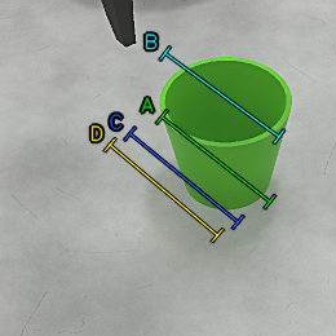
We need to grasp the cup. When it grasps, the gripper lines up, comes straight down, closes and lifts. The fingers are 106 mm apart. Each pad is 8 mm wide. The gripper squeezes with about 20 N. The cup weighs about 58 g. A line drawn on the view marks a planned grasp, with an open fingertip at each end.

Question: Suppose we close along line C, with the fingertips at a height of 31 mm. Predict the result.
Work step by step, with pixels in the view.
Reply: Open fingertips: (130, 133) and (238, 222)
Way in: clear.
The fingers overlap it by 41 mm from their tips.
They meet a corner or a slope.
That's too steep for friction to hold.
Answer: It slips out as the fingers close.
